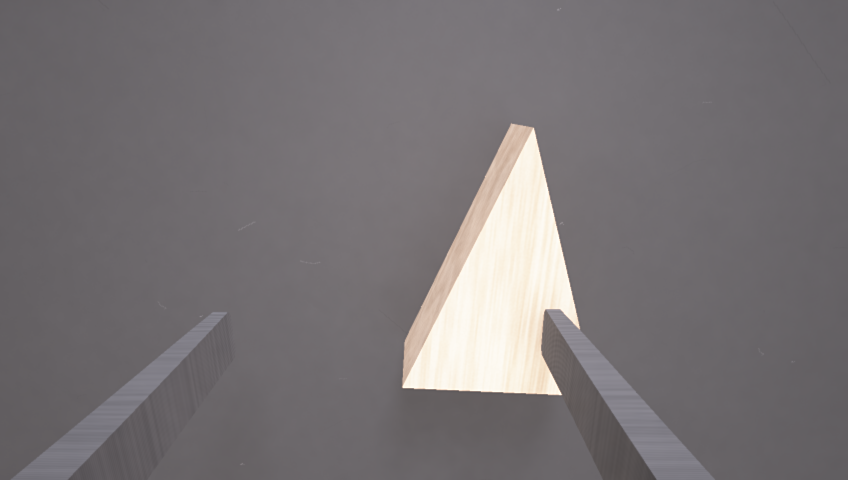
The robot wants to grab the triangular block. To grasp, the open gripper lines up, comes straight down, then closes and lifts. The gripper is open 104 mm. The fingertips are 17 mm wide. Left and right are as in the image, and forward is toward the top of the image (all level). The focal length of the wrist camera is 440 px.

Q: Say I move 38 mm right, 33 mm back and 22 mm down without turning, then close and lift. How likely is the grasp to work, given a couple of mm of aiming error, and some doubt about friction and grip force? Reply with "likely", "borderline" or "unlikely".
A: borderline

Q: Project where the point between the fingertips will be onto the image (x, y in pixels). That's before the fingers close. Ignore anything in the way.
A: (488, 378)
